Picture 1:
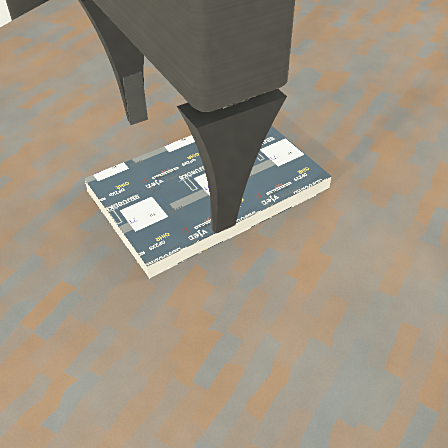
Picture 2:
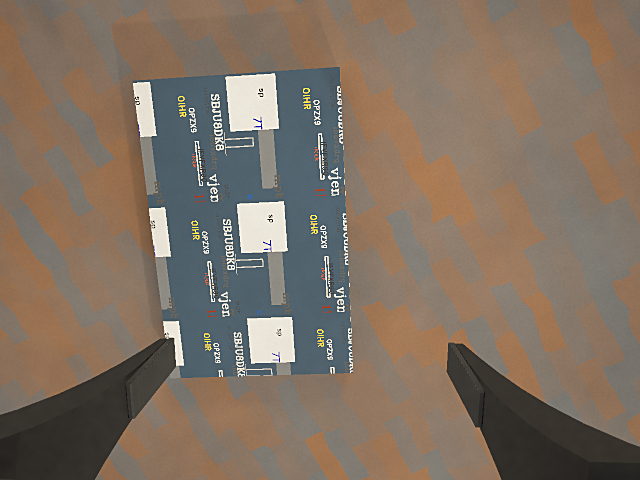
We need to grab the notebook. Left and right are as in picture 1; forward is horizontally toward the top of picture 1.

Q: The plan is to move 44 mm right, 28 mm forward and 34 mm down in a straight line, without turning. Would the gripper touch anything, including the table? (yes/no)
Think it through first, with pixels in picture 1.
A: Path of the gripper's tip: [176, 168] to [254, 180]
Height above the table: 56 mm to 22 mm
Nothing is in the way.
Answer: no
